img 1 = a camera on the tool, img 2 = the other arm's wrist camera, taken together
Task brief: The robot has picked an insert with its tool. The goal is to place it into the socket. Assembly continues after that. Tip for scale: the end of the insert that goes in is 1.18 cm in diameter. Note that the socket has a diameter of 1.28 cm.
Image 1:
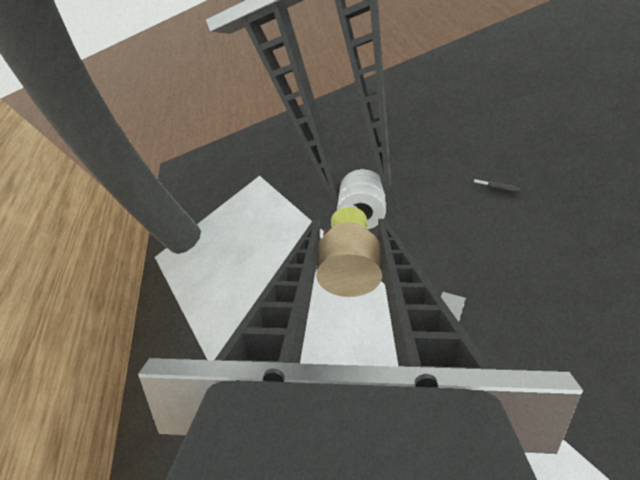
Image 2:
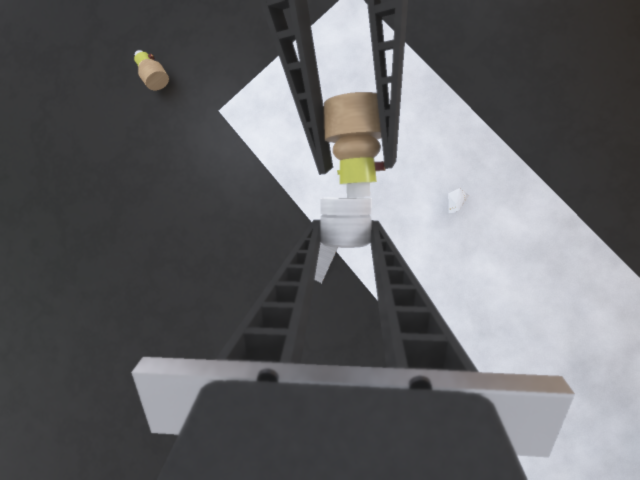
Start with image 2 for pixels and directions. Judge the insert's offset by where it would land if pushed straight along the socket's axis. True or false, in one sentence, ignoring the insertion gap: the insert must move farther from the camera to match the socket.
True, it must move farther from the camera.
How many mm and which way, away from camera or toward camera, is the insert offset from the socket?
1.7 mm toward the camera.
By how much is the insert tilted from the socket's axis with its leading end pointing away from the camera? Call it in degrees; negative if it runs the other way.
-1
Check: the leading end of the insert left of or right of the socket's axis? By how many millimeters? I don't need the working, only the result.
6.4 mm right
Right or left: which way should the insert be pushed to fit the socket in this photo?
It should be pushed to the left.
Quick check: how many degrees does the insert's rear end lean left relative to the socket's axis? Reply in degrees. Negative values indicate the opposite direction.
4
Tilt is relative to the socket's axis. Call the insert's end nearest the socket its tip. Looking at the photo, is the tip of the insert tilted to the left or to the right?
To the right.
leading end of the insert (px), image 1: (348, 212)
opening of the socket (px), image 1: (361, 212)
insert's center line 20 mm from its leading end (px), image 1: (348, 237)
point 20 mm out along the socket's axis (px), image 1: (359, 236)
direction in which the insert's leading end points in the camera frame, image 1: [0.06, -0.68, 0.73]
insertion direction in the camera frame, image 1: [0.13, -0.68, 0.72]
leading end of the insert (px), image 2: (358, 197)
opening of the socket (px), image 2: (346, 198)
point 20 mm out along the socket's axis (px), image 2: (346, 158)
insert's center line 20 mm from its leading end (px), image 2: (356, 156)
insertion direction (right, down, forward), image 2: [0.00, 0.99, 0.14]
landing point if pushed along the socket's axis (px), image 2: (358, 198)
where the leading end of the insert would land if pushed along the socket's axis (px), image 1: (349, 212)
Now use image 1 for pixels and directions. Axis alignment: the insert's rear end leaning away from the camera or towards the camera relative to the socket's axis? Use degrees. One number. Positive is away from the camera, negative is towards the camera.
0
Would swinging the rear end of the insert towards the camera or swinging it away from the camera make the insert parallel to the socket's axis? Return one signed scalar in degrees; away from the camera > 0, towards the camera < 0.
0
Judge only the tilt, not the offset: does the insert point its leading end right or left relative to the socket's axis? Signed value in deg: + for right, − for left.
-4
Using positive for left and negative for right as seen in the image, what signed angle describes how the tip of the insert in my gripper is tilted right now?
4°
